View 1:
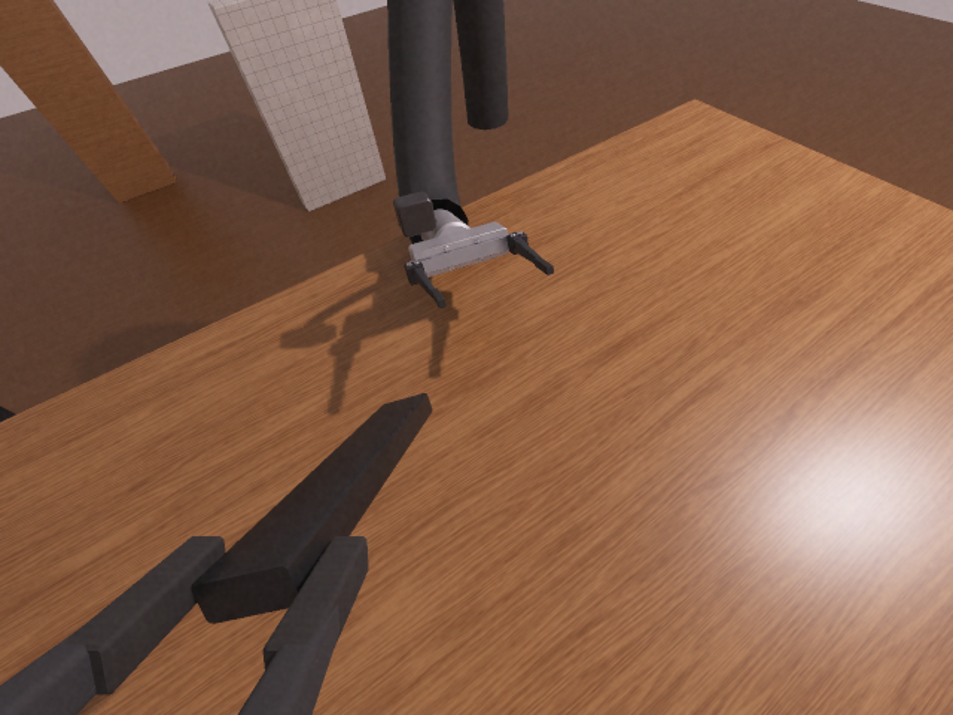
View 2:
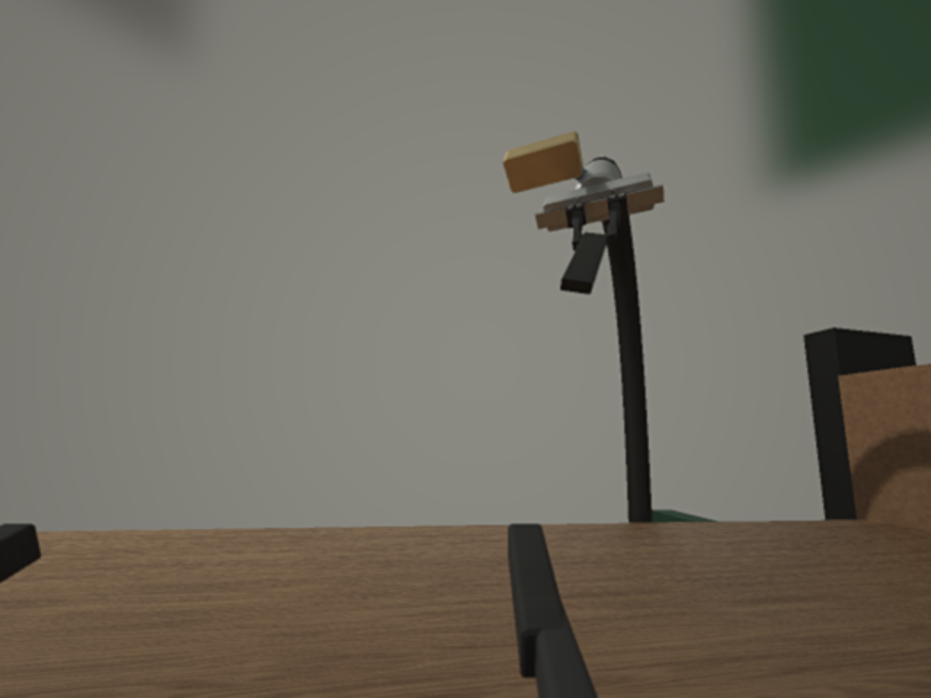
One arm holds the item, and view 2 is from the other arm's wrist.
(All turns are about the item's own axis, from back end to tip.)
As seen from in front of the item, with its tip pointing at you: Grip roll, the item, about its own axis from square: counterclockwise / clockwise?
clockwise

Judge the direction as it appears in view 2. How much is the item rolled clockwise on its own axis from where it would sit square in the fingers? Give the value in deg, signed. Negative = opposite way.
17

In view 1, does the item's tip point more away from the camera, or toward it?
away
